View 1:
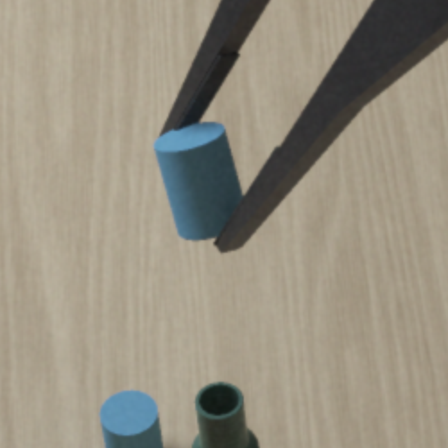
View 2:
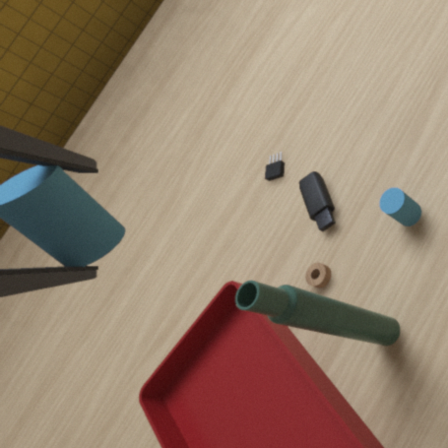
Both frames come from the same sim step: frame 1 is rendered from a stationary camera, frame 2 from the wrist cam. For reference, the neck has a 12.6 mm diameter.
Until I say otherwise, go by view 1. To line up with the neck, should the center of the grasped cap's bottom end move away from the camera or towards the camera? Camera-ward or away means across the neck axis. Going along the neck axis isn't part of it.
towards
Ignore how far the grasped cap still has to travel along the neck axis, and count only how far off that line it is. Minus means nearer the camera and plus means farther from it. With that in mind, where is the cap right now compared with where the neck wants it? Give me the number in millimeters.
+3.6 mm
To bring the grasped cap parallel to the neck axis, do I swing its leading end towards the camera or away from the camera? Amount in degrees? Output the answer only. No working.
away, 25°
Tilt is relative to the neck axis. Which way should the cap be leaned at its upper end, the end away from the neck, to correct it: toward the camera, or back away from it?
Toward the camera
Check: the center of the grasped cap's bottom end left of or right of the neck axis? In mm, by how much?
right, 3.9 mm
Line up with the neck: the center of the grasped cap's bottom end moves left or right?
left
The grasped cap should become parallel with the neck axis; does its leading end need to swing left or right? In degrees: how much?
left, 8°
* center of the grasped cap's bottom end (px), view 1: [213, 225]
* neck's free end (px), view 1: [219, 400]
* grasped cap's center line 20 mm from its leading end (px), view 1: [192, 149]
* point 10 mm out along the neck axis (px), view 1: [215, 374]
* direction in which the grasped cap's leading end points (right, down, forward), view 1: [0.26, 0.92, 0.29]
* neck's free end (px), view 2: [247, 294]
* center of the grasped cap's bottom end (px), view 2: [96, 246]
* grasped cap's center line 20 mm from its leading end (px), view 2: [33, 193]
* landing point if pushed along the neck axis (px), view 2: [257, 291]
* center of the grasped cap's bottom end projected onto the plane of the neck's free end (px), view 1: [232, 387]
